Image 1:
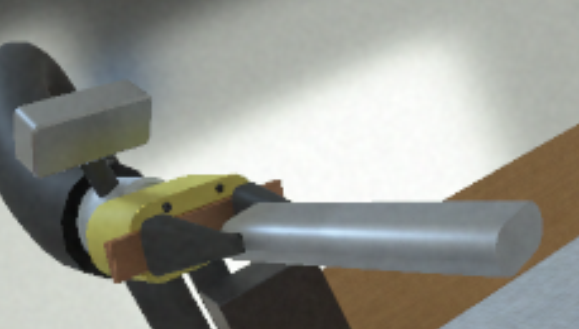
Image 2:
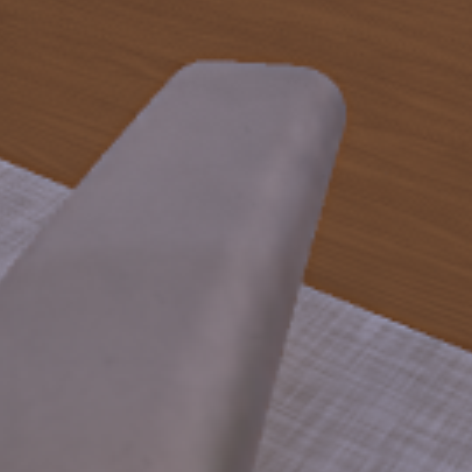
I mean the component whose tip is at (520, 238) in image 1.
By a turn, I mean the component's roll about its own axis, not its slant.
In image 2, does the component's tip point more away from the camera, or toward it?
Away

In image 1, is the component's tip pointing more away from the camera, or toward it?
Toward

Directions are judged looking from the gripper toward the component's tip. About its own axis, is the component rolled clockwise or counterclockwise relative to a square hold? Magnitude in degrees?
Clockwise, 9 degrees
